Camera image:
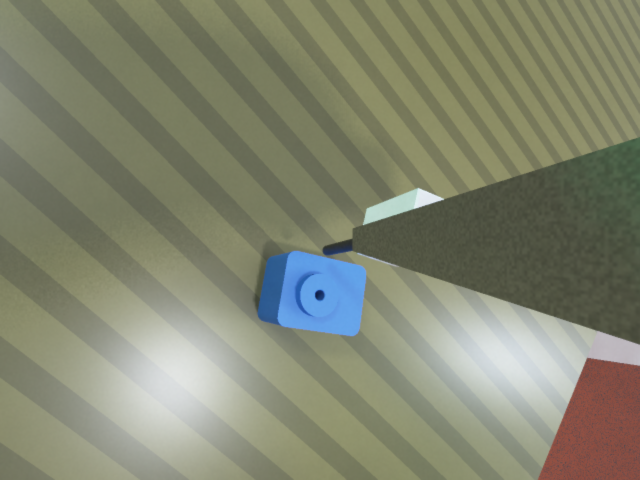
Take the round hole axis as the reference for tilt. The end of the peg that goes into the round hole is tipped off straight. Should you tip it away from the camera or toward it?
toward

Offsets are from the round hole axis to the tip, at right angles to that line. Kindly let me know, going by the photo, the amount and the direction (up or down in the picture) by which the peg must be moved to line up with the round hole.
Down, 18.4 mm

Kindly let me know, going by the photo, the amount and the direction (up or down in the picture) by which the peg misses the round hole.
Up, 18.4 mm

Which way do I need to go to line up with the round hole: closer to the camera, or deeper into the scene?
Closer to the camera.

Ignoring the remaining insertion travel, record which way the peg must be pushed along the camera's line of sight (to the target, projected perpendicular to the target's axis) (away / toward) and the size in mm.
Toward, 1.9 mm

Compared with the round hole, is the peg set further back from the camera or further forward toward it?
Further back
